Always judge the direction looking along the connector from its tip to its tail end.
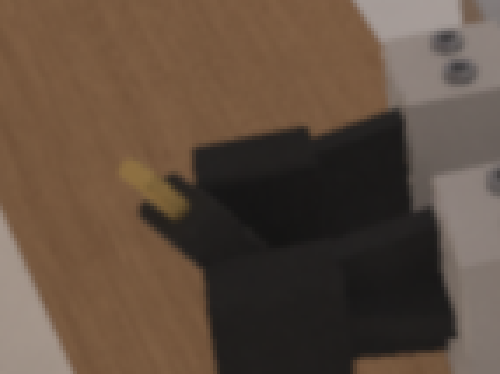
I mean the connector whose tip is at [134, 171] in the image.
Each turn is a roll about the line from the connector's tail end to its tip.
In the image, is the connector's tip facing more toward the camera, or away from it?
Toward
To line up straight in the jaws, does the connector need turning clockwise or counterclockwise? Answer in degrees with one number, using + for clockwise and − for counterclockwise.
26
